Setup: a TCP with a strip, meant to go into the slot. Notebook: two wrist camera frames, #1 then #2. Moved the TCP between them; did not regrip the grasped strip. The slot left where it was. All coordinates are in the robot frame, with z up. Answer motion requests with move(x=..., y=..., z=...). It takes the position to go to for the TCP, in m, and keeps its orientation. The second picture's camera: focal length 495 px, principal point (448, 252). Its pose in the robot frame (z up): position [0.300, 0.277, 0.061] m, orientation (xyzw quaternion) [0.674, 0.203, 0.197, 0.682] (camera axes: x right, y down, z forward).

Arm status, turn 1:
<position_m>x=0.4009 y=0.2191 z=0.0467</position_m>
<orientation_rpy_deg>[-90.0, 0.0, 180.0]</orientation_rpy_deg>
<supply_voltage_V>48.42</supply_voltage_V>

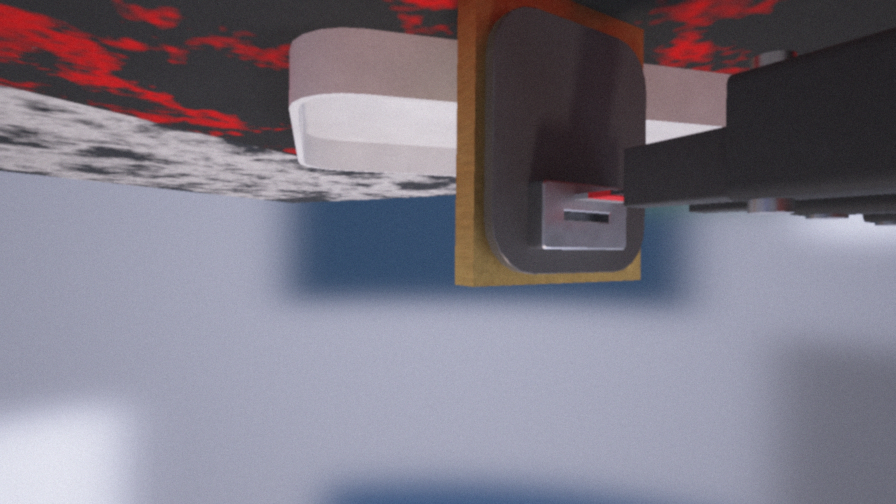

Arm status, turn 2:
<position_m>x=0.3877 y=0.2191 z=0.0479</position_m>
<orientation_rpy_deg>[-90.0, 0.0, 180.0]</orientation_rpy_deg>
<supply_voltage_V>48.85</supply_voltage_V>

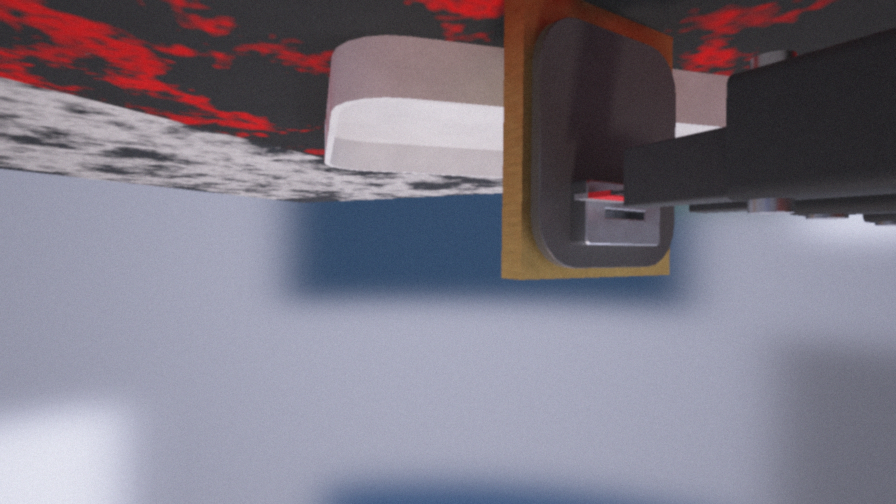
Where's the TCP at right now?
x=0.3877 y=0.2191 z=0.0479
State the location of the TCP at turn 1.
x=0.4009 y=0.2191 z=0.0467
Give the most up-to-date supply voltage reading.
48.85 V
